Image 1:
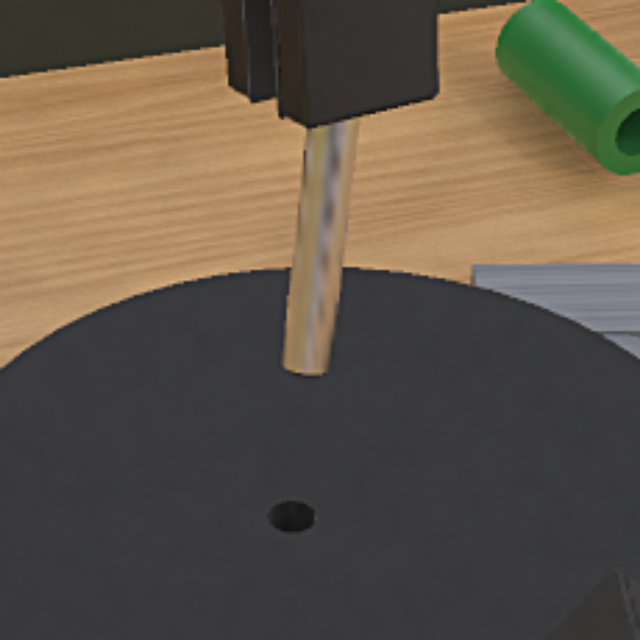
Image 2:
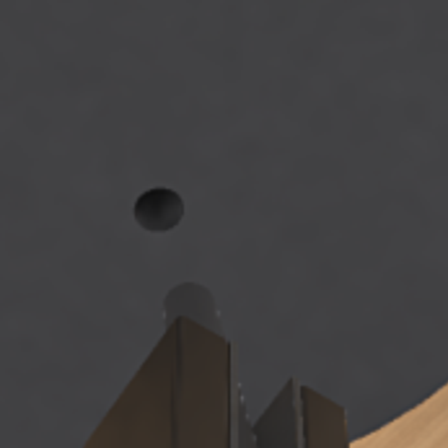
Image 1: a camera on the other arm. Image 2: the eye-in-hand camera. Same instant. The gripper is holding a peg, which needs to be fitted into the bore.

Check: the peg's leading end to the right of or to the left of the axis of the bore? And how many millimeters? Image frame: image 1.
1 mm right
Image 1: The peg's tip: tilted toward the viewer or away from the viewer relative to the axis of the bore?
toward
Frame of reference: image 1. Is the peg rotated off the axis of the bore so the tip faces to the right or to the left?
left
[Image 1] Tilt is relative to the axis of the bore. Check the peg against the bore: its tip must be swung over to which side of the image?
Right
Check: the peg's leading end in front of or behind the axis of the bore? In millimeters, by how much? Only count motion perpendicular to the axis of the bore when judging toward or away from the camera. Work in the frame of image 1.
1 mm behind
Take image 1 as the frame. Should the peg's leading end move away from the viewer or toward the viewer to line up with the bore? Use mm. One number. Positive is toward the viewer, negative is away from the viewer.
1
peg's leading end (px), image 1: (305, 369)
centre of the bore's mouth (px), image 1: (292, 516)
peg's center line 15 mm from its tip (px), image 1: (318, 253)
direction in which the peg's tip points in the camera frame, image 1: [-0.10, 0.90, 0.43]
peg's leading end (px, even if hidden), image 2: (188, 306)
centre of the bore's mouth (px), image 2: (158, 210)
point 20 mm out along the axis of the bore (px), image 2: (178, 298)
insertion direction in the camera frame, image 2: [-0.16, -0.64, 0.75]
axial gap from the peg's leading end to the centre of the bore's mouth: 23 mm
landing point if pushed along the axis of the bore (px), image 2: (164, 202)
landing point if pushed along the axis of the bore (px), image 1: (300, 514)
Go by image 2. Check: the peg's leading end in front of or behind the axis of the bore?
in front
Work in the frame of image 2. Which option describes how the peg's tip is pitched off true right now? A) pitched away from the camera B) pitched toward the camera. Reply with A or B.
A
